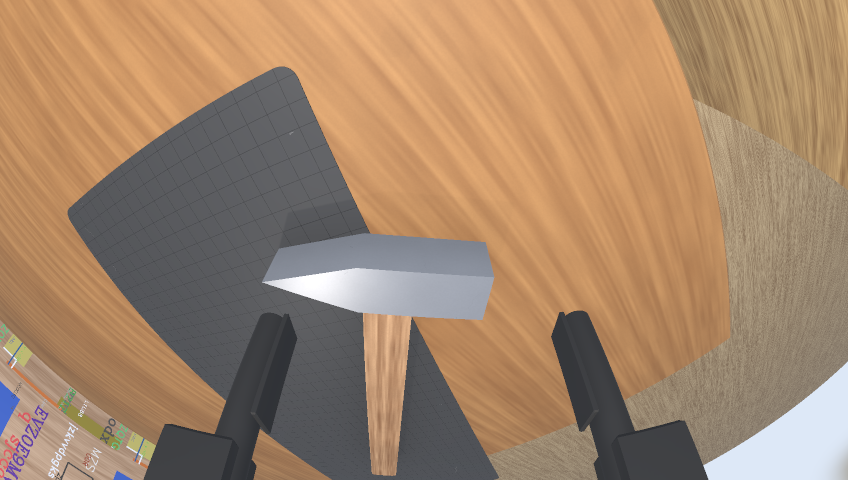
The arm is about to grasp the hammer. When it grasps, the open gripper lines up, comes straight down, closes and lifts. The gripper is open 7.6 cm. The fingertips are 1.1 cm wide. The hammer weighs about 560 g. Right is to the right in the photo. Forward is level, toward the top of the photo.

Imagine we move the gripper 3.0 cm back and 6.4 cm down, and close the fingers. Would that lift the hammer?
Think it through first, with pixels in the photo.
Open fingertips: (342, 268) and (503, 267)
Their height above the table: 1.6 cm
Way in: a finger hits the hammer at (339, 292).
Answer: No

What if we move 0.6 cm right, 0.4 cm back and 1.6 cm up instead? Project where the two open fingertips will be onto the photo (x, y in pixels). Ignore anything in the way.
(304, 381) and (585, 375)

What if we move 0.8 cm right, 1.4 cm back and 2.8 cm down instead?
(341, 296) and (546, 293)

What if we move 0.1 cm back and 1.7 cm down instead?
(307, 290) and (540, 288)

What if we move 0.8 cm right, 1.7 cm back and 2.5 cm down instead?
(342, 307) and (547, 304)
